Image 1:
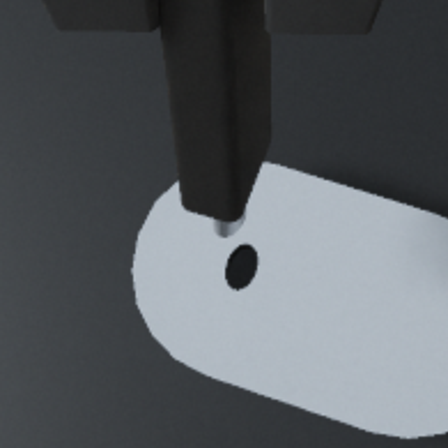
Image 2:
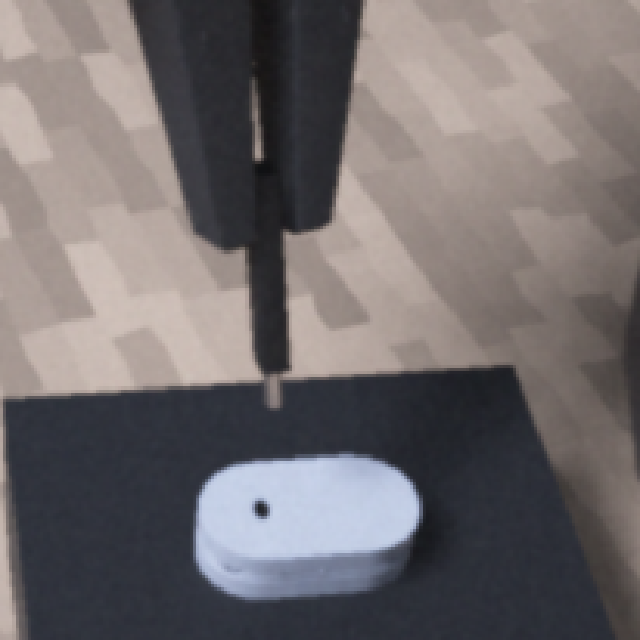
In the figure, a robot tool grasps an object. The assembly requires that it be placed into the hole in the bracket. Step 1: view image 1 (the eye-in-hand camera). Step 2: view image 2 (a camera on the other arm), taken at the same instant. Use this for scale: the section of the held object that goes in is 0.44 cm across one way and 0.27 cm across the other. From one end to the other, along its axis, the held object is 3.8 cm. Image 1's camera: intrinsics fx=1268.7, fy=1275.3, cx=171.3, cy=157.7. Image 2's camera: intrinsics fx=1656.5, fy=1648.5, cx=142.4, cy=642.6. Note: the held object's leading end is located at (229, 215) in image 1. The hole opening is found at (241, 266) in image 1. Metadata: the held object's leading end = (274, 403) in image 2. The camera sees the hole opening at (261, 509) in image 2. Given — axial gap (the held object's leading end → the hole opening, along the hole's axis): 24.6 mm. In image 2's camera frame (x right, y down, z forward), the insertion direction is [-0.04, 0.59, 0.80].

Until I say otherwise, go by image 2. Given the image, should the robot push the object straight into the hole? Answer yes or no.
No. Swing the object's top 11° to the right and 19° nearer to the camera, pivoting on its bottom. Shift the object 1.3 mm nearer to the camera. Then push it straight in.

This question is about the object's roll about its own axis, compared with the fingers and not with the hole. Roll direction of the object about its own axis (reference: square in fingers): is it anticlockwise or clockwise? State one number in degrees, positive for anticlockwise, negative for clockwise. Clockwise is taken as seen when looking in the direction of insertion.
-16

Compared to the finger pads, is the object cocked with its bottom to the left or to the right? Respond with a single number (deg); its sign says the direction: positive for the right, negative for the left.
0
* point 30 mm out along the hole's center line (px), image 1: (220, 221)
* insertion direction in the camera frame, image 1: [0.11, 0.20, 0.97]
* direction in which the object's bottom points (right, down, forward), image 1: [0.07, 0.55, 0.83]
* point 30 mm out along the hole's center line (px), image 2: (279, 384)
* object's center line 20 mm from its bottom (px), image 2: (266, 285)
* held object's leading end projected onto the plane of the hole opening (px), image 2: (259, 503)
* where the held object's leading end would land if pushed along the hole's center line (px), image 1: (245, 254)
